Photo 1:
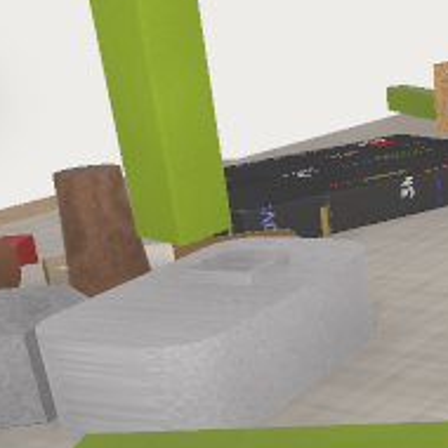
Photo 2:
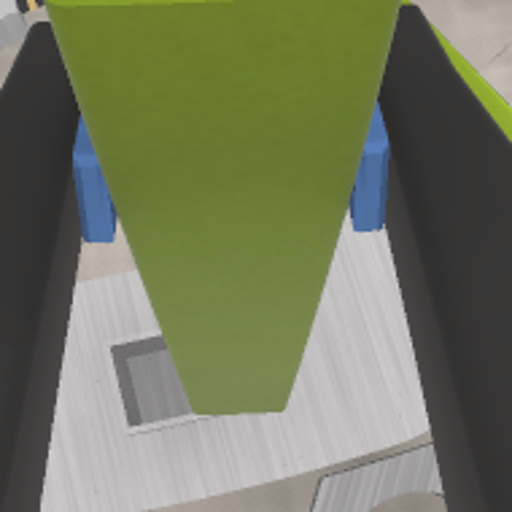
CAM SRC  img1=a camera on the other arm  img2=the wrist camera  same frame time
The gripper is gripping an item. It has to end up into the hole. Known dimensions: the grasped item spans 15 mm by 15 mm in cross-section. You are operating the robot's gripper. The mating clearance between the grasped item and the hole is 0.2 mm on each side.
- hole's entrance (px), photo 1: (237, 260)
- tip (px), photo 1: (184, 231)
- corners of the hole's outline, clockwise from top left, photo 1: (190, 268), (228, 250), (283, 252), (247, 271)
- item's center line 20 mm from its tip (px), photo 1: (167, 134)
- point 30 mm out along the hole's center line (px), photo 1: (215, 122)
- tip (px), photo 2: (238, 371)
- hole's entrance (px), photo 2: (162, 377)
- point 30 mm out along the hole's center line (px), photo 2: (138, 359)
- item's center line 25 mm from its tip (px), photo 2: (237, 344)
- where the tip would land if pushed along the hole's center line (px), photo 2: (241, 376)
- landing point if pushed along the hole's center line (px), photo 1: (192, 275)
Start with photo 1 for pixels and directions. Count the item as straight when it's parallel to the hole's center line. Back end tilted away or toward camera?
toward
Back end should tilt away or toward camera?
away
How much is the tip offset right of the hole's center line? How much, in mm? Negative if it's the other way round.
-10.4
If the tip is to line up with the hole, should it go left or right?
right
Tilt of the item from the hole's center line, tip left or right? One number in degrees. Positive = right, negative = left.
0
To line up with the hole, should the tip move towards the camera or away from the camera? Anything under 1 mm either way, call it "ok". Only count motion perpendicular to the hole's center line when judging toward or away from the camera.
away
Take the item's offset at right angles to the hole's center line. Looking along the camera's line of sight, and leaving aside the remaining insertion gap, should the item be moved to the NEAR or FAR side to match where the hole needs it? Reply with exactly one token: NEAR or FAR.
FAR
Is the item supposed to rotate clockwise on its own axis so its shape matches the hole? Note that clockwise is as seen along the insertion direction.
no
